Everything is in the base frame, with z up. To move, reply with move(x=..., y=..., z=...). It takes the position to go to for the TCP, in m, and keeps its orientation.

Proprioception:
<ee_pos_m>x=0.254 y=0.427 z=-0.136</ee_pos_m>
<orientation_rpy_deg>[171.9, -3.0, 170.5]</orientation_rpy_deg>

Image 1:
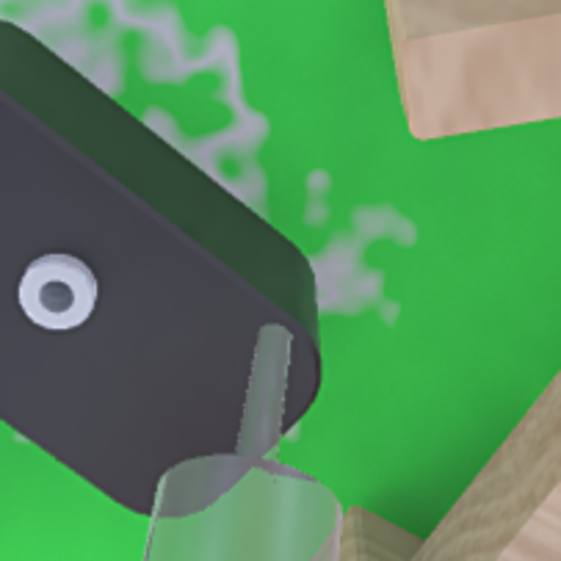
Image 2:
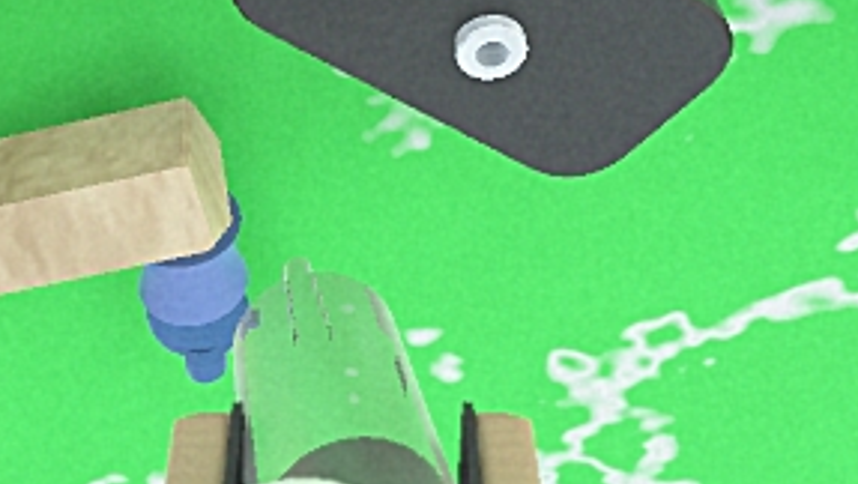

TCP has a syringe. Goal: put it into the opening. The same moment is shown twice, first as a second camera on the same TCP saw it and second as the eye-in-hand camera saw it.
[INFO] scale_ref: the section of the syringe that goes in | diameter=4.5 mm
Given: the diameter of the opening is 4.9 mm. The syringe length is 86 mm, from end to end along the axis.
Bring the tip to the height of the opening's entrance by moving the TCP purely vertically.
move(x=0.254, y=0.427, z=-0.164)
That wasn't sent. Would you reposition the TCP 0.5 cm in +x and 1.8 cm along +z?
move(x=0.259, y=0.427, z=-0.118)
